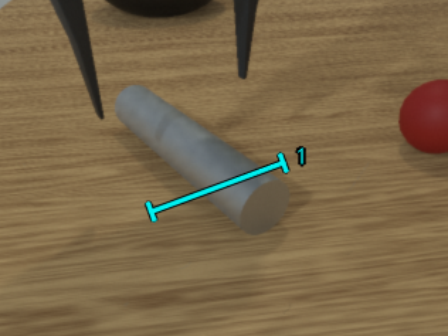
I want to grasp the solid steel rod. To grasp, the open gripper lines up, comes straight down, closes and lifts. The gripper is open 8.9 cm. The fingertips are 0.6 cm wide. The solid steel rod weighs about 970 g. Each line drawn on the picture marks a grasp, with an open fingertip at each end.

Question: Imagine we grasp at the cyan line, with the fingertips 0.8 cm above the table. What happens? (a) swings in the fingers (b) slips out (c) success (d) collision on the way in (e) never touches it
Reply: a
